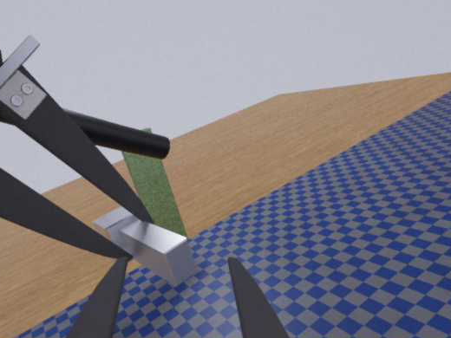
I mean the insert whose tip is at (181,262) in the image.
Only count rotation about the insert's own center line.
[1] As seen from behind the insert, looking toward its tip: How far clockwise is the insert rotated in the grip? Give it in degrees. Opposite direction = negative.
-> -29
